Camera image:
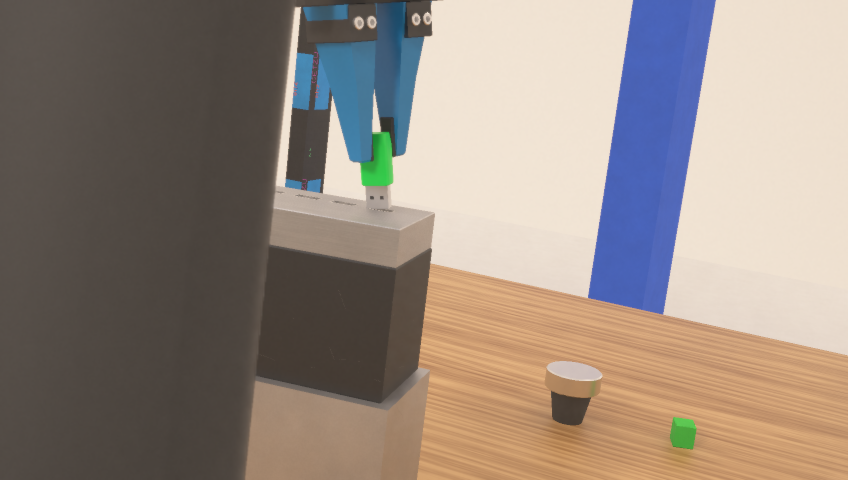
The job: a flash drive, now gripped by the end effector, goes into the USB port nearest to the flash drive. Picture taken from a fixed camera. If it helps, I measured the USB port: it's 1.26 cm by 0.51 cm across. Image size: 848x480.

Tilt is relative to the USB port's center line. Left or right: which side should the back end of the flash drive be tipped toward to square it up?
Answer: Right

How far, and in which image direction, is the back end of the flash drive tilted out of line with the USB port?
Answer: 10° to the left

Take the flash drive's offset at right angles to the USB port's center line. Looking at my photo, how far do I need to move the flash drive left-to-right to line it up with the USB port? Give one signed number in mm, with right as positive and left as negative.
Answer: +1.1 mm
